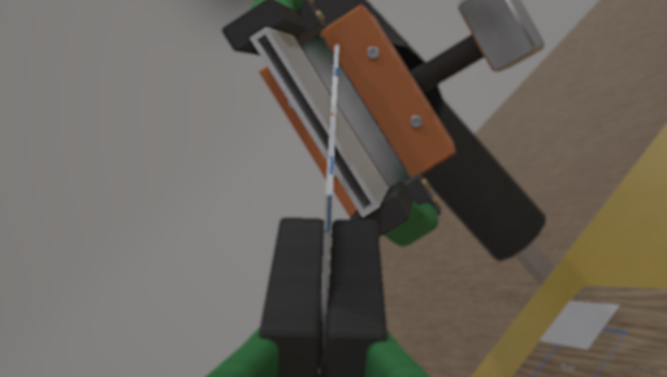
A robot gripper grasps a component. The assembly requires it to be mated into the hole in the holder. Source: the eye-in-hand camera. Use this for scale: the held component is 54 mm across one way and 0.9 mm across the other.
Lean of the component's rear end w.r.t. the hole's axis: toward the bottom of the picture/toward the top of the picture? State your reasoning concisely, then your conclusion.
Tip at (332, 145)
50 mm back along its center line: (328, 240)
If it were straight, that would be at (293, 168)
The difference has a component of 74.2 px toward the bottom of the picture
At about 5.16 px/mm, that's 74.2 / 5.16 = 14.4 mm
Its rear end leans asin(14.4 / 50) = 17° that way, so its tip points toward the top of the picture
So: Down
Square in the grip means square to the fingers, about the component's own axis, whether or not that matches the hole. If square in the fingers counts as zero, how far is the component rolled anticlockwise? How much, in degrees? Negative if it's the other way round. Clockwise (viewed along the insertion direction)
0
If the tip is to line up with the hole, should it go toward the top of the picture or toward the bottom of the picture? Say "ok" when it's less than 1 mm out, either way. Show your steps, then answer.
Tip at (332, 145), hole at (314, 122)
Gap along the axis ≈ 12.7 mm
Pushed straight in, it lands at (339, 141)
Its miss has a component of 19.8 px toward the bottom of the picture
Scale that way ≈ 3.6 px/mm
Offset = 19.8 / 3.6 = 5.5 mm
So: Up
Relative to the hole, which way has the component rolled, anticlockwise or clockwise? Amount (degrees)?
Clockwise, 36 degrees
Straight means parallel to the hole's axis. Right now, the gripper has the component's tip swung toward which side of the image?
Left
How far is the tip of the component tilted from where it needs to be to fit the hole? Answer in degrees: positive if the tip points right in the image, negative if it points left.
-7°
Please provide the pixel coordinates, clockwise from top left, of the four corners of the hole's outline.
(256, 39), (265, 34), (372, 204), (364, 210)
